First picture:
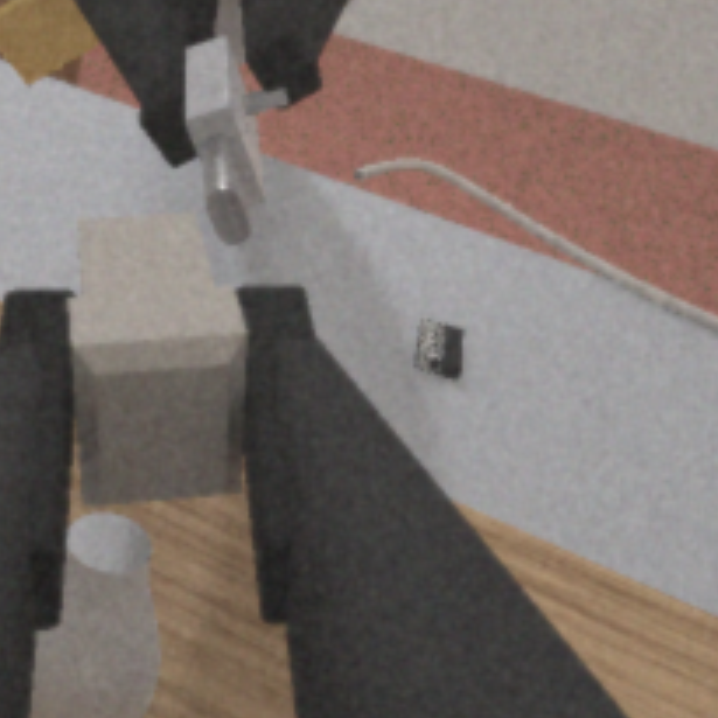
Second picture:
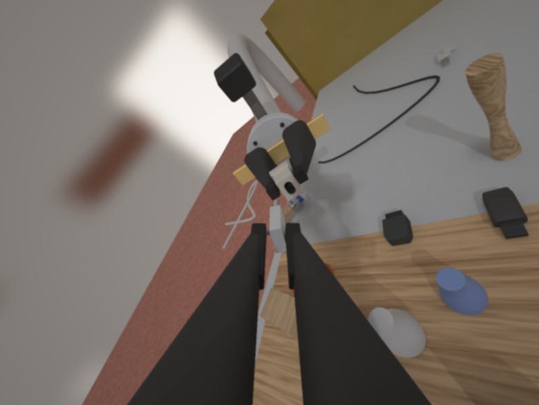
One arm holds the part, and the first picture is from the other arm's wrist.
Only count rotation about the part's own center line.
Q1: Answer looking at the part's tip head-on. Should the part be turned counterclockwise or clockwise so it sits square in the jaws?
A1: Counterclockwise
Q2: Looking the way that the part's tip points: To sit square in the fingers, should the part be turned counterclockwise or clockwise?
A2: Clockwise
